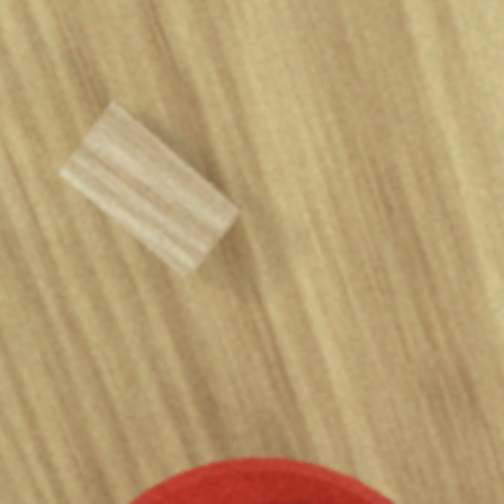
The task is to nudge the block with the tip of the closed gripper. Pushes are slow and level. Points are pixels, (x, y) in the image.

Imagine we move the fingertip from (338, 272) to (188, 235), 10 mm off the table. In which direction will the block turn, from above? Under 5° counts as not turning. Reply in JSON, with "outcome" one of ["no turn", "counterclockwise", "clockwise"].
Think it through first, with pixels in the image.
In the image, it goes mostly left.
The center of mass is at (153, 191).
The push's line passes below the center of mass.
Pushing left, below the center of mass, turns it clockwise.
Answer: {"outcome": "clockwise"}
